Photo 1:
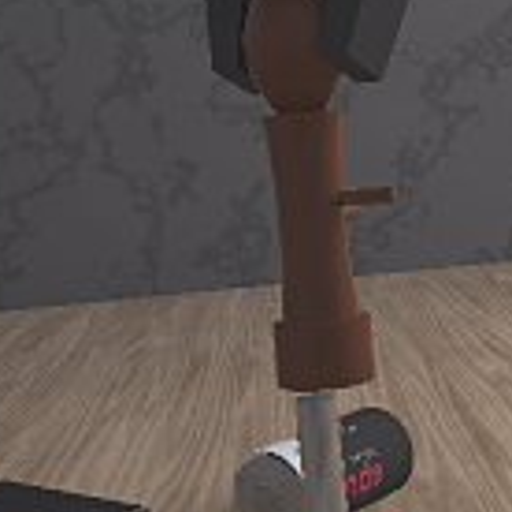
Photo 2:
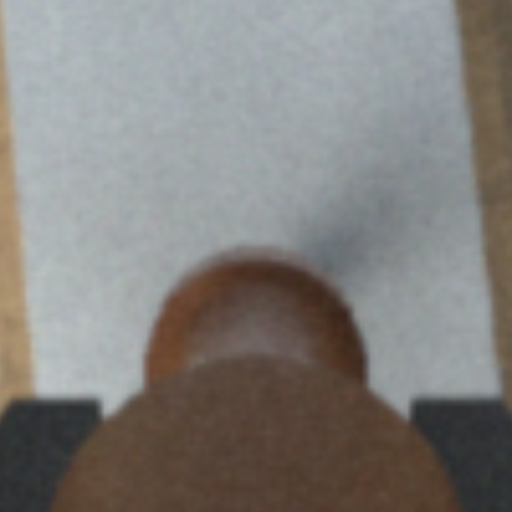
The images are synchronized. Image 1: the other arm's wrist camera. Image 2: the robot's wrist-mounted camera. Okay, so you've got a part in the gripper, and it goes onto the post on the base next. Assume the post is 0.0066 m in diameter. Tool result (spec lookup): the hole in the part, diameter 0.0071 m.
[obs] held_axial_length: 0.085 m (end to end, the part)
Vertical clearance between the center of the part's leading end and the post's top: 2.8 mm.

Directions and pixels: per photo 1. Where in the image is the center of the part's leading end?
(327, 381)
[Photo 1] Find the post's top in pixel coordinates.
(315, 397)
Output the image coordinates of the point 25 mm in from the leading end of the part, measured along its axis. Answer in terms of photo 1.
(311, 221)
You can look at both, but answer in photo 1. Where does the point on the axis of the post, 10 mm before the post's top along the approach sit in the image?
(308, 334)
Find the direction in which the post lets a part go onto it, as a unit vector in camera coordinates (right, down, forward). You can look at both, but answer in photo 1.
[0.09, 0.99, 0.12]
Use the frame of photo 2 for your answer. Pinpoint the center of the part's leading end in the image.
(255, 352)
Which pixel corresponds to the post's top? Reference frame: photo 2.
(299, 361)
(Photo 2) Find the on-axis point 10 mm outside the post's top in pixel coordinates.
(301, 382)
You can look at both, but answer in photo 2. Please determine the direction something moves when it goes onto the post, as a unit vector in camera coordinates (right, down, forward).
[0.01, 0.13, 0.99]
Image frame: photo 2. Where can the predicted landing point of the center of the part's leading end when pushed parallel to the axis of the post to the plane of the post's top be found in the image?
(256, 346)
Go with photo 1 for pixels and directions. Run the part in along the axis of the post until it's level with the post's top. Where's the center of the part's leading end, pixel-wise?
(328, 399)
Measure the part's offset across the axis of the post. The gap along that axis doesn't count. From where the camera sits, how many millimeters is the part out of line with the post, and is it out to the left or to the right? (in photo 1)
2.1 mm, to the right
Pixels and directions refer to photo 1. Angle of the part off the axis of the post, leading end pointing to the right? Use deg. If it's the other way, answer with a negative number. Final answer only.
0
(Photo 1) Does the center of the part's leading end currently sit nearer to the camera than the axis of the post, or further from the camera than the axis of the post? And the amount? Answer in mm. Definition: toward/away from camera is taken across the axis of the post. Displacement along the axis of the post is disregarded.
2.6 mm nearer
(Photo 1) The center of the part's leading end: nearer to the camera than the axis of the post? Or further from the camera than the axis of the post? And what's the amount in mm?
2.6 mm nearer
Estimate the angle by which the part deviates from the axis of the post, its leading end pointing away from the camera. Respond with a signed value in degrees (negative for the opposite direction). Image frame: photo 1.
-1
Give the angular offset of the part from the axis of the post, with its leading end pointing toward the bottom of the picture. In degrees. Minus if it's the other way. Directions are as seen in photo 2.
-1
